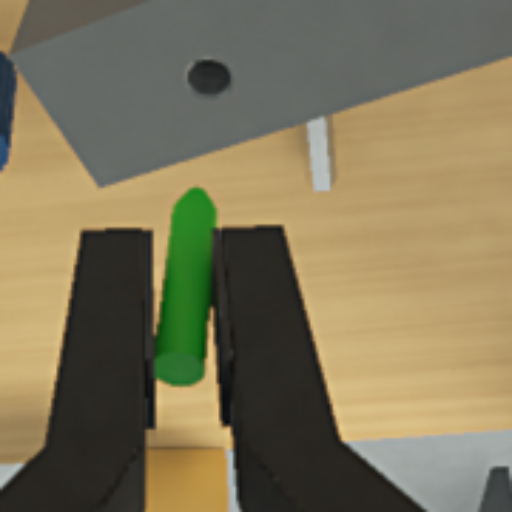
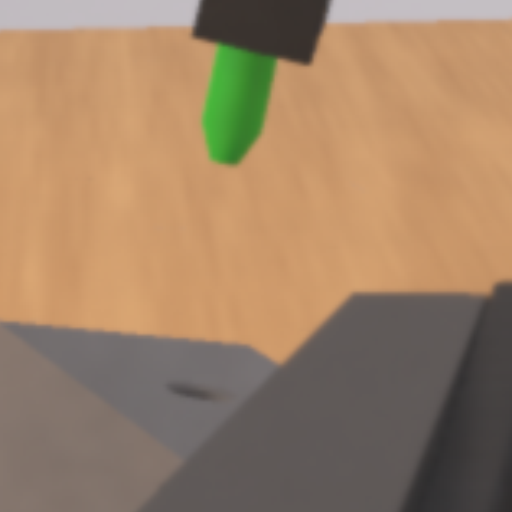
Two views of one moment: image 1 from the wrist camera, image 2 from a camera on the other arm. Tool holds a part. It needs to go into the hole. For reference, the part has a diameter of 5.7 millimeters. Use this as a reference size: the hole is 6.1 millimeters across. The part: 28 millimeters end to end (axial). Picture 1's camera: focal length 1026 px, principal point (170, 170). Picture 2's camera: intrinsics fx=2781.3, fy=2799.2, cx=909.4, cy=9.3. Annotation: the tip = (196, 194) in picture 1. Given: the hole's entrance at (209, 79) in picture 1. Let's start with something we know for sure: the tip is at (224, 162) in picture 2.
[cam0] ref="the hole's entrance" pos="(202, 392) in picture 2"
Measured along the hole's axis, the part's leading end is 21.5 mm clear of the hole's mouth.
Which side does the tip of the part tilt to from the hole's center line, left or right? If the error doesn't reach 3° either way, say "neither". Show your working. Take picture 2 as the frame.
Tip at (224, 162)
10 mm back along its center line: (246, 58)
If it were straight, that would be at (246, 58)
The difference has a component of 0.3 px right
At about 10.92 px/mm, that's 0.3 / 10.92 = 0.0 mm
Its back end leans asin(0.0 / 10) = 0° that way
Answer: neither

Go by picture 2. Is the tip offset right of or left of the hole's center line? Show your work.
Tip at (224, 162), hole at (202, 392)
Gap along the axis ≈ 21.5 mm
Pushed straight in, it lands at (176, 387)
Its miss has a component of 26.3 px left
Scale that way ≈ 10.89 px/mm
Offset = 26.3 / 10.89 = 2.4 mm
Answer: Left

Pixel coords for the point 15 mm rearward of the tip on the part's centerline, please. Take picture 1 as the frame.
(187, 281)

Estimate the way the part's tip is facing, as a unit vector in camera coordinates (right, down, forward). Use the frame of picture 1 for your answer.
[0.09, -0.64, 0.76]

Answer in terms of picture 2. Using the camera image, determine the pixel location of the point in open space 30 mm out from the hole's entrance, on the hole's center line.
(268, 79)

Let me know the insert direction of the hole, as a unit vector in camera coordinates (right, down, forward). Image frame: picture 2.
[-0.21, 0.98, 0.02]

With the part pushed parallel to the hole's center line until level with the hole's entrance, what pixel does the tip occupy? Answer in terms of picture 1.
(207, 93)
